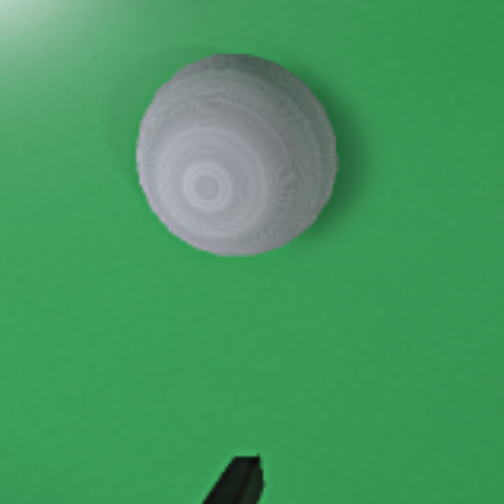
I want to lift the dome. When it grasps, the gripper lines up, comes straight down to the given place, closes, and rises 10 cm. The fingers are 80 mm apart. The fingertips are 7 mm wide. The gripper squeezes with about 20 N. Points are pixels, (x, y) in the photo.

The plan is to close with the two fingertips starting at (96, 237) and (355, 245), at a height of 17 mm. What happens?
It slips out as the fingers close.
